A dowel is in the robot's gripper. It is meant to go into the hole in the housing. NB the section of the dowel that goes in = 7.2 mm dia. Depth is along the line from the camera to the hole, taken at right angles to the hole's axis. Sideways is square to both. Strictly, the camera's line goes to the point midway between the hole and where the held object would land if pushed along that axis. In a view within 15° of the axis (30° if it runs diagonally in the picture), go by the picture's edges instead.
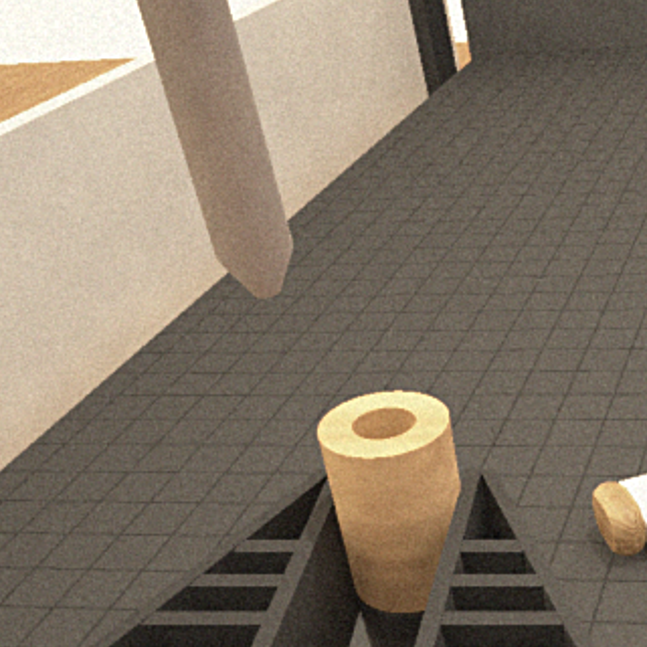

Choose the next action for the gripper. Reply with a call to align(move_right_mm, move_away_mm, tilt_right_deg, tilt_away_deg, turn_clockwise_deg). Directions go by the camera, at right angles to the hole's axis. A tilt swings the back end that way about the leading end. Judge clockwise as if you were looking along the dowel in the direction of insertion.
align(8.8, 7.9, 2, -3, 0)
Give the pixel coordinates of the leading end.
(267, 293)
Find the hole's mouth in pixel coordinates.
(384, 423)
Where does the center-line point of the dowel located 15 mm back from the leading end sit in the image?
(222, 136)
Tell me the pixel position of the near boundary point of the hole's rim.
(388, 438)
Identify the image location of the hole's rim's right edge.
(415, 417)
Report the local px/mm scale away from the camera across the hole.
4.2
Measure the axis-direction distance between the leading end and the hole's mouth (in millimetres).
21.1
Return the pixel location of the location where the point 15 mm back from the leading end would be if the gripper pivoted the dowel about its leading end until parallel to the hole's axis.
(227, 138)
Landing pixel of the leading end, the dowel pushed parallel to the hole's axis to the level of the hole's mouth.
(312, 472)
